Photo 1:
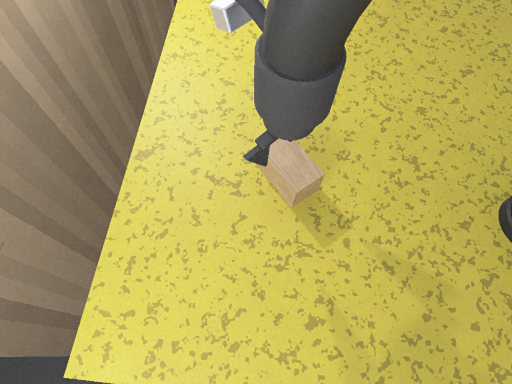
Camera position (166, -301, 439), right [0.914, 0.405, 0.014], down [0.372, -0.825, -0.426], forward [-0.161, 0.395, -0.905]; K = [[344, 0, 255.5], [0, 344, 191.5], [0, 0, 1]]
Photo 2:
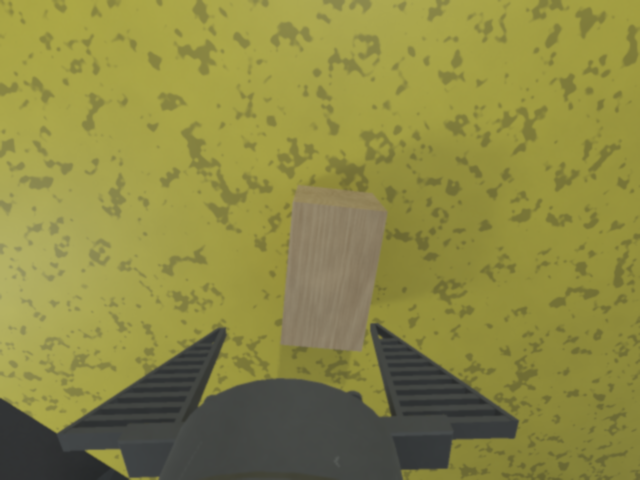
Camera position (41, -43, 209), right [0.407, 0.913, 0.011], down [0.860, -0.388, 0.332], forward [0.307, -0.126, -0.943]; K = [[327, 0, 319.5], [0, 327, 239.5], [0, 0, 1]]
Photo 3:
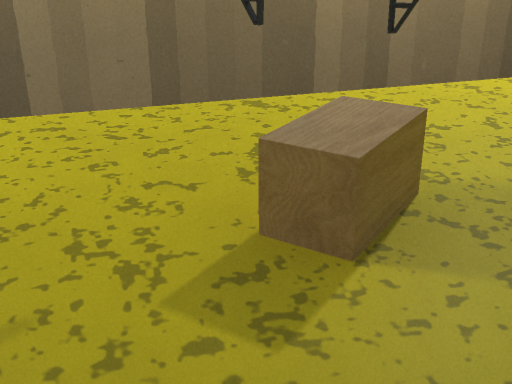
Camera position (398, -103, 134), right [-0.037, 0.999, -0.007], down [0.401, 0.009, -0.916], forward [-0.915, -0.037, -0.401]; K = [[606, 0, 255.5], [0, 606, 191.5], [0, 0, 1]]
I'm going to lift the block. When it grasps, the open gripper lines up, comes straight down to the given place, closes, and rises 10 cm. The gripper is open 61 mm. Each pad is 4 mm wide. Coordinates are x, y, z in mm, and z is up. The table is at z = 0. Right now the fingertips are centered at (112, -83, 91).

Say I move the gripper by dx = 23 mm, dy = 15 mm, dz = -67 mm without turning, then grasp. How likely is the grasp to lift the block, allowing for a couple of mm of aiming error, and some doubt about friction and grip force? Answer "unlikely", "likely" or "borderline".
unlikely
